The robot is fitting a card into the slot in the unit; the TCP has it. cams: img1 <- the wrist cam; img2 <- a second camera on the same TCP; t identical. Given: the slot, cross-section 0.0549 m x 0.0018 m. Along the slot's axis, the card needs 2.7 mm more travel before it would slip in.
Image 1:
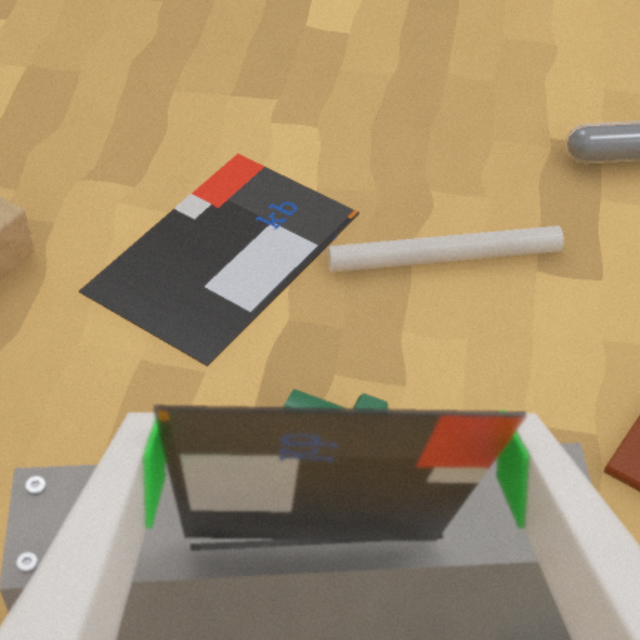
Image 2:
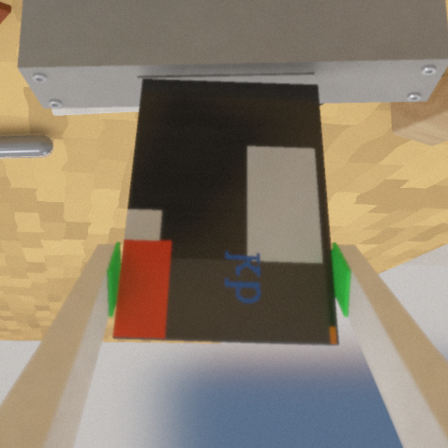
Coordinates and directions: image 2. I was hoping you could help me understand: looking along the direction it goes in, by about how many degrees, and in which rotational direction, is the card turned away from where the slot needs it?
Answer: 3.1° clockwise
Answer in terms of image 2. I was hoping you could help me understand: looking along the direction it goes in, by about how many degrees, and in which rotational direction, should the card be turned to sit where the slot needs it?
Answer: 3.1° counterclockwise
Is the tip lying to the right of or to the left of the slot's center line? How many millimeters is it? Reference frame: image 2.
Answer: 1 mm right
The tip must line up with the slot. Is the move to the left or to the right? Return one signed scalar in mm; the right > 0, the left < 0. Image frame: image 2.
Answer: -1
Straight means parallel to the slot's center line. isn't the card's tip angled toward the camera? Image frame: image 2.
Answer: no
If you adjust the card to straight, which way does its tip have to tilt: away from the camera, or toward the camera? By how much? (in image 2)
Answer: Toward the camera, 18.6 degrees
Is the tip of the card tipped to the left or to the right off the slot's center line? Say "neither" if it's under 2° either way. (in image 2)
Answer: neither
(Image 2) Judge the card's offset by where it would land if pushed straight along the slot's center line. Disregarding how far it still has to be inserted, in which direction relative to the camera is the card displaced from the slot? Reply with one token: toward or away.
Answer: toward
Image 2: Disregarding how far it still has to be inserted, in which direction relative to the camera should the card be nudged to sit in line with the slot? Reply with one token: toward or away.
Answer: away
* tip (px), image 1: (311, 537)
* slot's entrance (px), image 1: (317, 541)
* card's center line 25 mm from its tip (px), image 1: (317, 510)
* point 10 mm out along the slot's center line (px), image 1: (318, 516)
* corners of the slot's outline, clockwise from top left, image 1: (192, 543), (440, 531), (441, 538), (192, 550)
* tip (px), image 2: (230, 82)
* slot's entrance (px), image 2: (225, 75)
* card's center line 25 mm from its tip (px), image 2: (229, 144)
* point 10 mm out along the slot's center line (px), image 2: (225, 104)
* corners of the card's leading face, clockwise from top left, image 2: (146, 78), (313, 83), (313, 85), (147, 80)
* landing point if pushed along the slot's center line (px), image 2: (230, 73)
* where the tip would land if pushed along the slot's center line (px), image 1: (310, 544)
